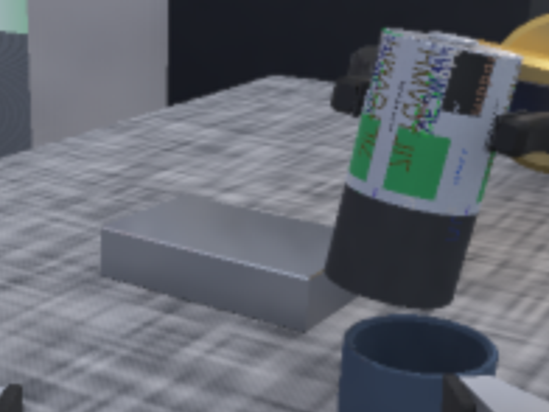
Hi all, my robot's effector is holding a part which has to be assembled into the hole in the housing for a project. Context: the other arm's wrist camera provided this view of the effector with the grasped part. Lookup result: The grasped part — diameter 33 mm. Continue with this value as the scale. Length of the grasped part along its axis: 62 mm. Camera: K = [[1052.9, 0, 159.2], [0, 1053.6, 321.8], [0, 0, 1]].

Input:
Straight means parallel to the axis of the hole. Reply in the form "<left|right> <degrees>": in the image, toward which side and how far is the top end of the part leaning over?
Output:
right 8
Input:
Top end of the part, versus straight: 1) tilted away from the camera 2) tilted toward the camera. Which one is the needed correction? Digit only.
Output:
2
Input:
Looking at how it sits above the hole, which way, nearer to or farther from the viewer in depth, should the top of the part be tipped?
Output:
Toward the viewer
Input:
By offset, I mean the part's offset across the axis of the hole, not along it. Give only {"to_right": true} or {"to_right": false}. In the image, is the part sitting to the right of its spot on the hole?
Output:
{"to_right": false}
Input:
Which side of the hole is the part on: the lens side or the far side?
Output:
the far side
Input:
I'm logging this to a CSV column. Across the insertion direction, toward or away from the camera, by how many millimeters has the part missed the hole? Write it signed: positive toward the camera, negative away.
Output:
-2.8
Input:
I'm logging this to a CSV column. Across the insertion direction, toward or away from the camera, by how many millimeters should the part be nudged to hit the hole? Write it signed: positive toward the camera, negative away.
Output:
2.8
